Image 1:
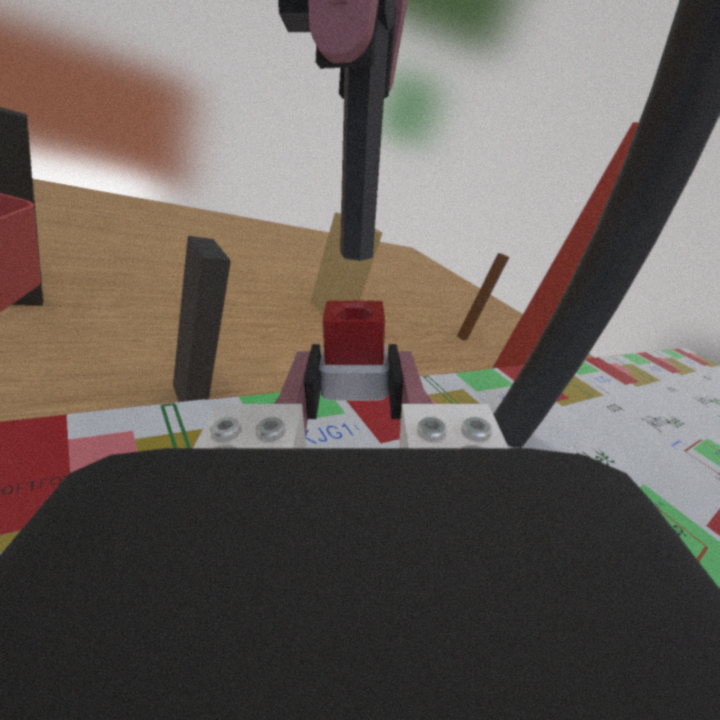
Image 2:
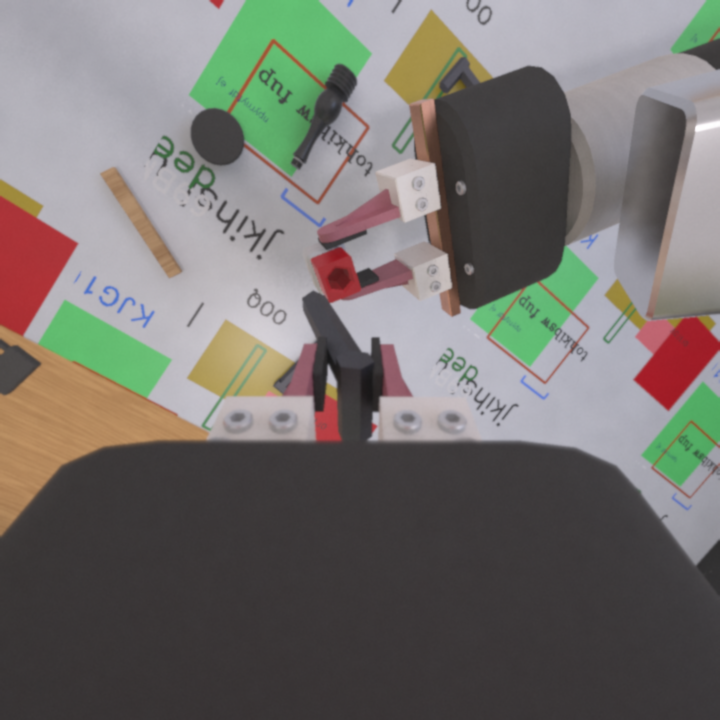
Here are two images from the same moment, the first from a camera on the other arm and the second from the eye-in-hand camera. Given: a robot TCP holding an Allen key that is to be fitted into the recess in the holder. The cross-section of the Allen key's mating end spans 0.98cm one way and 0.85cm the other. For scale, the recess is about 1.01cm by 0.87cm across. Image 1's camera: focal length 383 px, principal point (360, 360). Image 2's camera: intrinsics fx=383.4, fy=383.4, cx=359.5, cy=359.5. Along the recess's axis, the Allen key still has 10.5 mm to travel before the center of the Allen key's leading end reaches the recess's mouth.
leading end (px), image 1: (356, 256)
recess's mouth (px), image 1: (354, 310)
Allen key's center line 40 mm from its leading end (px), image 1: (364, 81)
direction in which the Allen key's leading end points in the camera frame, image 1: [-0.05, 0.86, 0.51]
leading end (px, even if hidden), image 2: (313, 302)
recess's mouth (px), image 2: (340, 280)
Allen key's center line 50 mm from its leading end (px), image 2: (351, 369)
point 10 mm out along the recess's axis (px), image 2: (347, 289)
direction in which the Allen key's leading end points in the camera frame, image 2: [-0.29, -0.47, 0.83]
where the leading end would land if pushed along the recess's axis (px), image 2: (307, 291)
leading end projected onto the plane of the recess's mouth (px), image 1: (356, 292)

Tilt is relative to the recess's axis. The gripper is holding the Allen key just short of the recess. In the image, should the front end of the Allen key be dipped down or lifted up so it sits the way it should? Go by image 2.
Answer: up

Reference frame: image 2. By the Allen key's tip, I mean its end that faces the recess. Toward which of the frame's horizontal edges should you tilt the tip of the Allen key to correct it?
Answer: Toward the top edge

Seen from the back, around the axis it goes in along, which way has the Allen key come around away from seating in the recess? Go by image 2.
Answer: Clockwise

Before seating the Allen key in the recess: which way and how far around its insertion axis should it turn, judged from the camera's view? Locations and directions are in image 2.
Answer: counterclockwise 17°

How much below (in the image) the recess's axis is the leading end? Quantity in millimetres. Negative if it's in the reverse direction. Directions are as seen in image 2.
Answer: 3.3

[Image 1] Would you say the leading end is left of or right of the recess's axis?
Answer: right

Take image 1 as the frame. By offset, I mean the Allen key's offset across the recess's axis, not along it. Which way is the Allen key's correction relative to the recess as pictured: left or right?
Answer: Left
